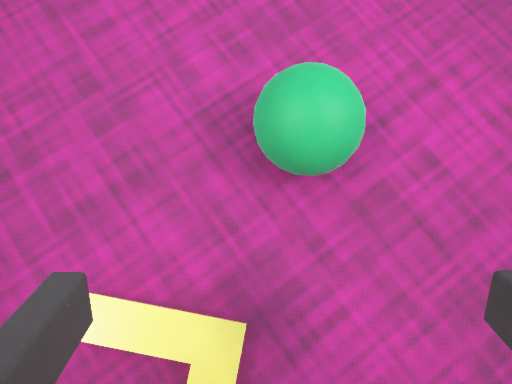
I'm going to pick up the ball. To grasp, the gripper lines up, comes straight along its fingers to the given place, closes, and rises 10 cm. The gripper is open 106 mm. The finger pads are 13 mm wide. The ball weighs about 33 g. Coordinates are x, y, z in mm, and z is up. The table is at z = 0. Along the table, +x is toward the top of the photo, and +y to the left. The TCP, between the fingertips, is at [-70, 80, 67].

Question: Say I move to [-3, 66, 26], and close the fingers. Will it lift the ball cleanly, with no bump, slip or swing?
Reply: Yes

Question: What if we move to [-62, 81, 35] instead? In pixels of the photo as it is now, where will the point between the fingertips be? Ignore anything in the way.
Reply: [277, 275]

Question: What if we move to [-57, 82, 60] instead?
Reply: [280, 250]

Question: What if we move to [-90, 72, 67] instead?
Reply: [324, 378]

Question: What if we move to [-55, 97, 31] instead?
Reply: [233, 258]
